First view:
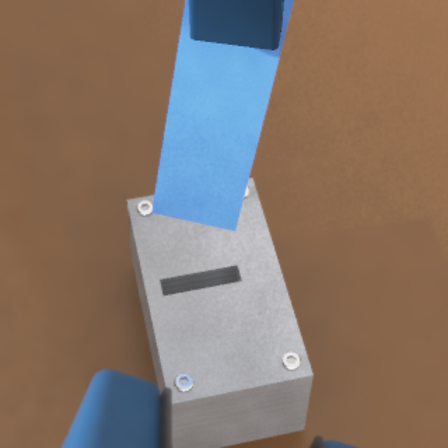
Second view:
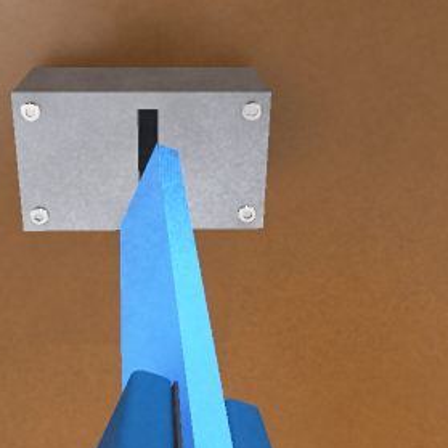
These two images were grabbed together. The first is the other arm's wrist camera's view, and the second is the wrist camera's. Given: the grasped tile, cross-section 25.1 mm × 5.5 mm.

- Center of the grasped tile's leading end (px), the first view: [195, 215]
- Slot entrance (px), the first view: [200, 280]
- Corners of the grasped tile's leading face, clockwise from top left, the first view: [155, 199], [238, 217], [235, 231], [151, 213]
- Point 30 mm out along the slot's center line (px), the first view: [200, 227]
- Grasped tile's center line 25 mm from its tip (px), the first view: [206, 159]
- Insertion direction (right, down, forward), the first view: [-0.01, 0.64, 0.77]
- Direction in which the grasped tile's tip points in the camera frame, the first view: [-0.14, 0.69, 0.71]
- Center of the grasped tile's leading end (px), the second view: [148, 189]
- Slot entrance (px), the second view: [148, 151]
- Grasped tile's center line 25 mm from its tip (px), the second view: [152, 244]
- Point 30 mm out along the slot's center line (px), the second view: [148, 185]
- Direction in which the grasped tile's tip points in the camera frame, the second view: [-0.08, -0.52, 0.85]
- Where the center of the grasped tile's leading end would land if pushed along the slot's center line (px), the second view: [148, 146]
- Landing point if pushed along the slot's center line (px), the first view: [195, 281]
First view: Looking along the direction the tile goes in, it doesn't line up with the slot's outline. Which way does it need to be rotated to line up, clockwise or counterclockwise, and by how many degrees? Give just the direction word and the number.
counterclockwise 22
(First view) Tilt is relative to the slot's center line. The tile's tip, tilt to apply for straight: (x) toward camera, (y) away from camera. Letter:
y
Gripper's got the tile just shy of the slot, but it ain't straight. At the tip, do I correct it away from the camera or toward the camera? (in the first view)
Away
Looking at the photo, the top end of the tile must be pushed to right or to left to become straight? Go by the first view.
left
